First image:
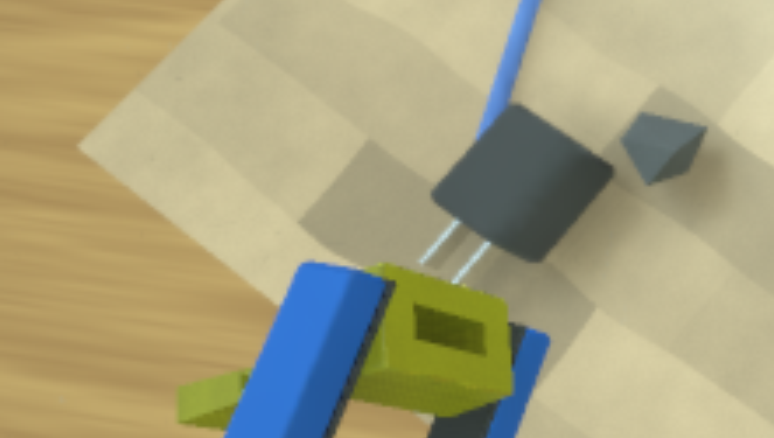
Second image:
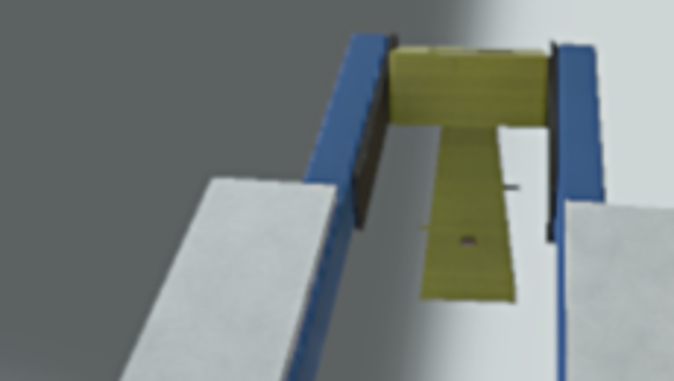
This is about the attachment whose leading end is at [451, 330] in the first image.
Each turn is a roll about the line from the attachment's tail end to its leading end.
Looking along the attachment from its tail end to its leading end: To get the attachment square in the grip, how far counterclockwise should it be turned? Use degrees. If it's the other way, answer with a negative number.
1
